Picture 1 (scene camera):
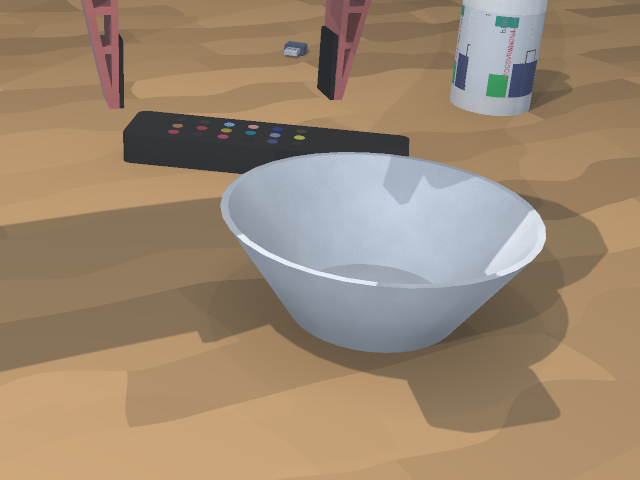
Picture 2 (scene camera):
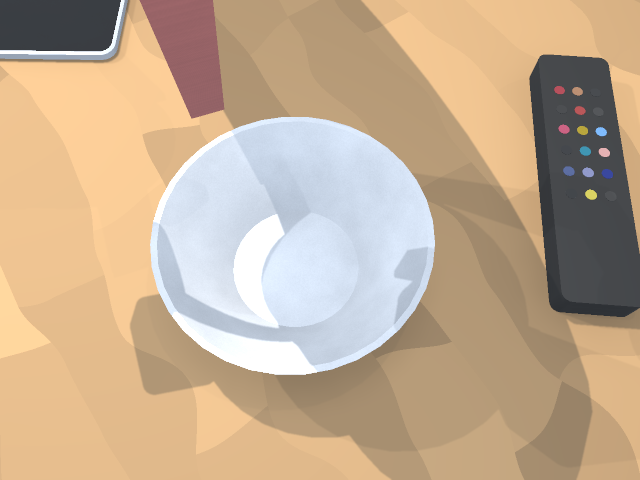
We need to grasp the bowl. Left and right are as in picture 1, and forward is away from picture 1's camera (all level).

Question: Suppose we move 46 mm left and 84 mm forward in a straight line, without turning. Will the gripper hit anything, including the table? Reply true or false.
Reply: false
